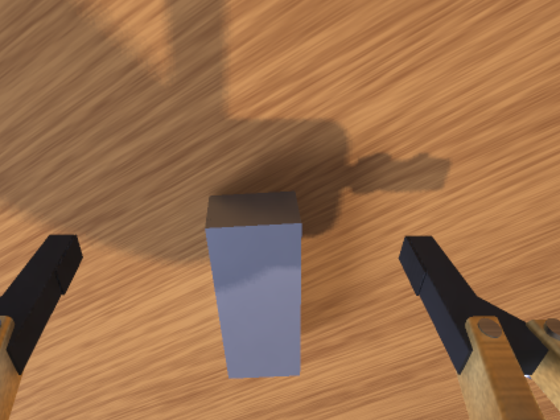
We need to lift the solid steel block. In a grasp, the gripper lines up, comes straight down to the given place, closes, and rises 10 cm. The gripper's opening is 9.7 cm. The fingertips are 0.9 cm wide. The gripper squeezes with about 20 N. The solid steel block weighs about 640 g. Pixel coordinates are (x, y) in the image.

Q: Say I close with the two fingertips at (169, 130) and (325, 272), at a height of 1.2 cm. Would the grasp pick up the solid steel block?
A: No
